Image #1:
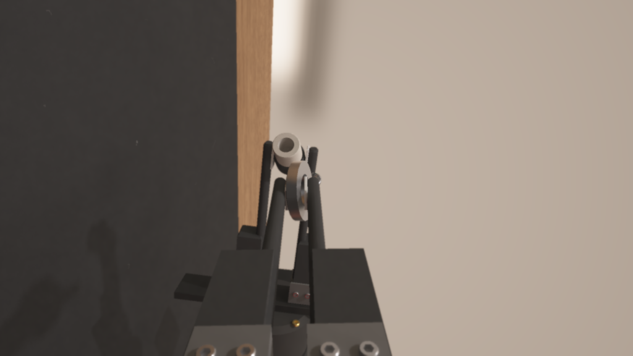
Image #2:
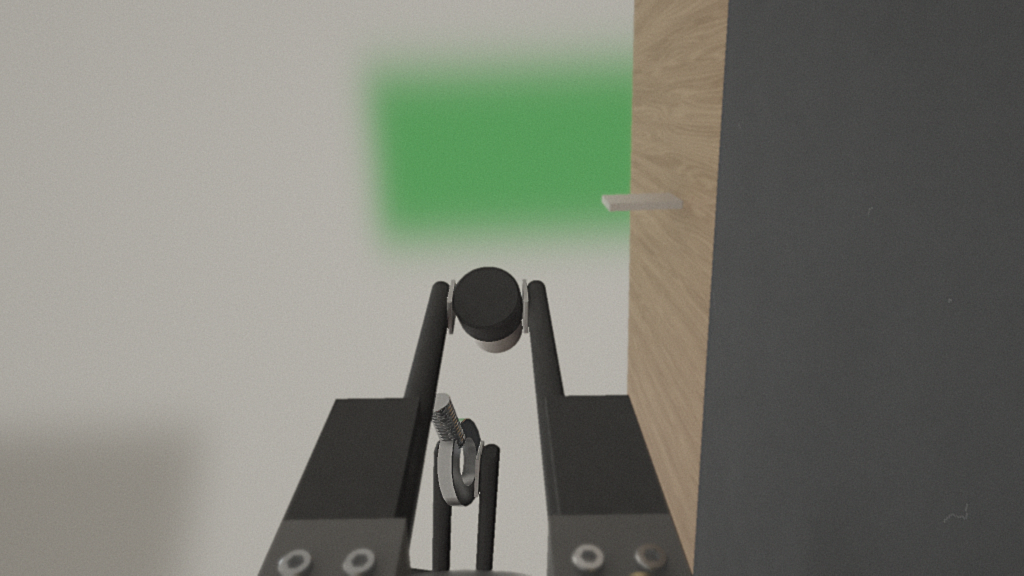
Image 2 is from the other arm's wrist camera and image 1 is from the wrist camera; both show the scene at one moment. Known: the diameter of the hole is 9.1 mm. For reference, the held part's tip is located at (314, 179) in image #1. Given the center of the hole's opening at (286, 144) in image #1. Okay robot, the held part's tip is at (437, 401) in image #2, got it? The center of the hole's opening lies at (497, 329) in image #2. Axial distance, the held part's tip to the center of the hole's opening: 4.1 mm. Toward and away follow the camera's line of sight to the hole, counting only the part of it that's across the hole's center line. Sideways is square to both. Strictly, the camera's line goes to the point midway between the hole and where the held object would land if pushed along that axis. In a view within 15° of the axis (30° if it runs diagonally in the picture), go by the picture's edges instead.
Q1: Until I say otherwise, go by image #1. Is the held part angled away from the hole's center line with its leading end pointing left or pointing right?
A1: Right
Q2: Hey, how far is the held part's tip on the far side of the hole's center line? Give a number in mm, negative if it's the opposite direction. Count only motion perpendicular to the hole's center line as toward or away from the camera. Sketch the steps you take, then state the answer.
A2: Image #1: leading end at (314, 179), hole at (286, 144)
Image #2: leading end at (437, 401), hole at (497, 329)
Let g be the gap along the axis, d the offset away from image #1's camera, and s the offset to the right in image #1
s ≈ 10.3 mm
In image #1 it looks -21.5 mm out along the axis: 0.45 g + 0.89 d - 0.05 s = -21.5
In image #2 it looks 14.4 mm out along the axis: 0.39 g - 0.73 d - 0.56 s = 14.4
Solving: g = 3.9 mm, d = -25.5 mm
So: -25.5
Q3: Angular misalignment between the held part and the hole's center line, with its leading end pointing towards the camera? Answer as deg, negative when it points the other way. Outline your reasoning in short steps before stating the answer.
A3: Leading end at (314, 179)
30 mm back along its center line: (298, 192)
If it were straight, that would be at (310, 156)
The difference has a component of 27.8 px towards the camera
At about 2.1 px/mm, that's 27.8 / 2.1 = 13.2 mm
Its rear end leans asin(13.2 / 30) = 26° that way, so its leading end points away from the camera
So: -26
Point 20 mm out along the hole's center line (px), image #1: (280, 127)
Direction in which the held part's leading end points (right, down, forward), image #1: [0.23, -0.18, 0.96]
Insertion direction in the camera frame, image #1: [0.05, 0.34, 0.94]
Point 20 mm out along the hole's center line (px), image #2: (504, 351)
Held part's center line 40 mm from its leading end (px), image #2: (472, 488)
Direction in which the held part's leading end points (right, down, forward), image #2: [-0.22, -0.82, -0.52]
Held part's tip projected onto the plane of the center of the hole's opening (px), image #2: (434, 397)
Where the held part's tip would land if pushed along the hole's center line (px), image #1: (314, 182)
